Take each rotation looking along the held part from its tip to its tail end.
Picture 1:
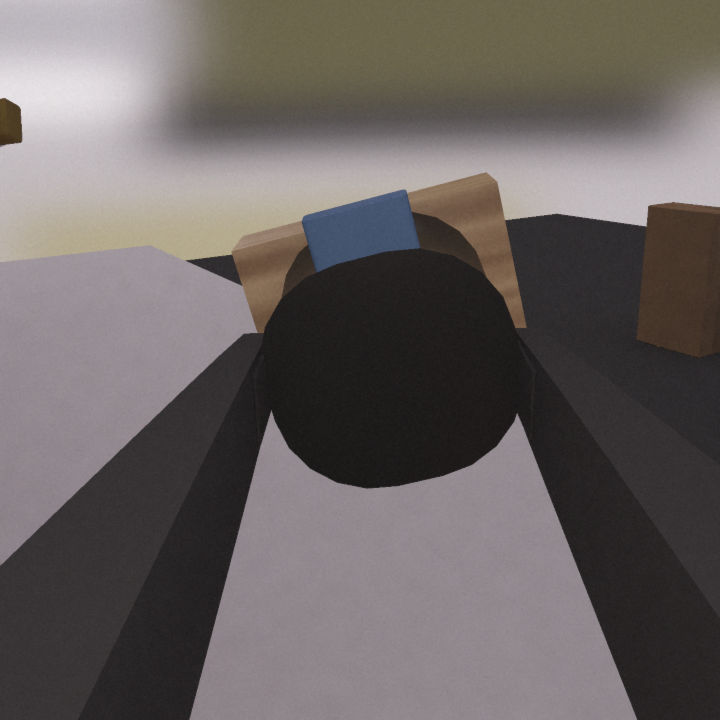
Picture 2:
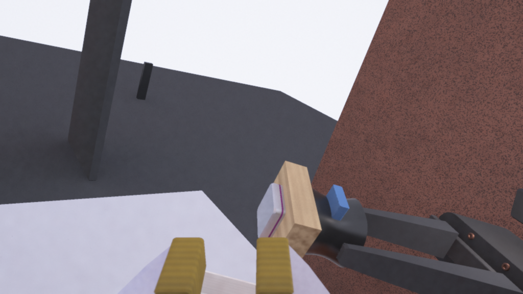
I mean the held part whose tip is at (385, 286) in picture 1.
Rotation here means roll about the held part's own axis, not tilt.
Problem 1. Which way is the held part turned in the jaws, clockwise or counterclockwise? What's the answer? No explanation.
Clockwise
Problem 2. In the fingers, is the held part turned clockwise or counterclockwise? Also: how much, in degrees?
Clockwise, 13°
